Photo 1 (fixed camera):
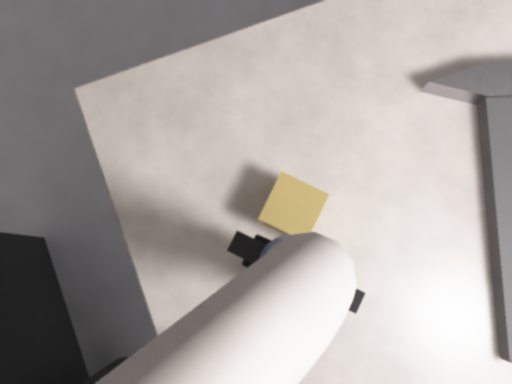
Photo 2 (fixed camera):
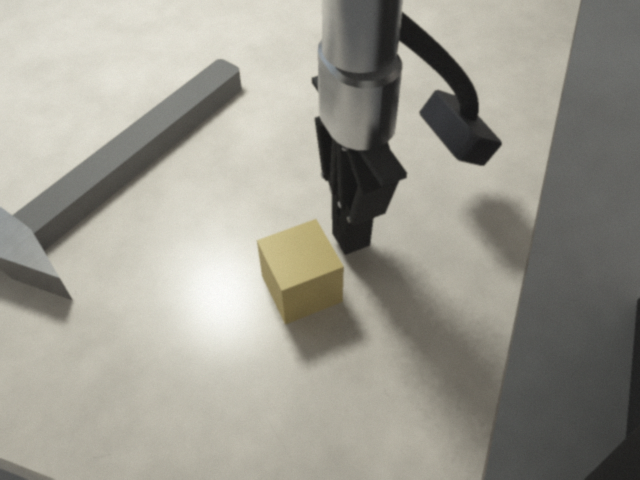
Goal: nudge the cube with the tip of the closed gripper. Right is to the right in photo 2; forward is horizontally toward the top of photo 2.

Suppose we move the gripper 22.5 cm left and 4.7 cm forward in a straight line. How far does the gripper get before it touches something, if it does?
About 2.1 cm
